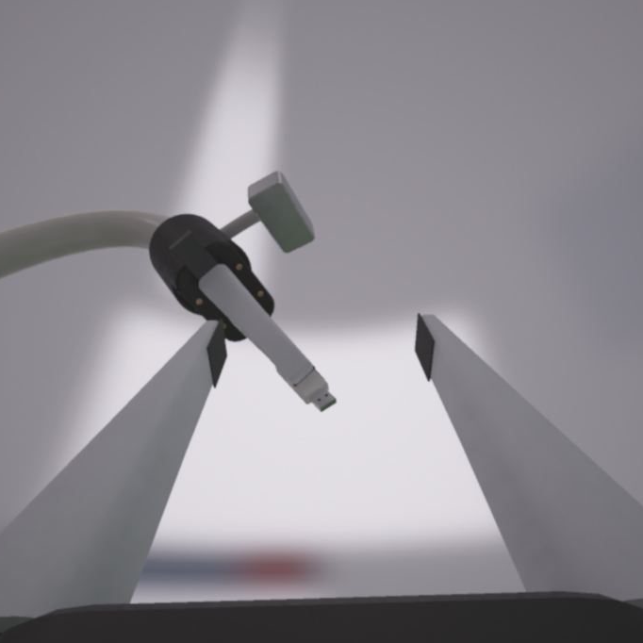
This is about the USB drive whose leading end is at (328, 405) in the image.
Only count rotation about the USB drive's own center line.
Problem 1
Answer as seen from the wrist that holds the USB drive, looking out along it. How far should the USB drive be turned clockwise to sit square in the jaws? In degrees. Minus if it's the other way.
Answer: 19
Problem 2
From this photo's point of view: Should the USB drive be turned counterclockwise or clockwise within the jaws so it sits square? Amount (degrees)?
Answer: 19 degrees counterclockwise
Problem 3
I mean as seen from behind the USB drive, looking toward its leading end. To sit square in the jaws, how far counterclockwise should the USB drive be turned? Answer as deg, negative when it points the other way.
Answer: -19
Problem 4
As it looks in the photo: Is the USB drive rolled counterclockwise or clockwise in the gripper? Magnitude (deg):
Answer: 19 degrees clockwise
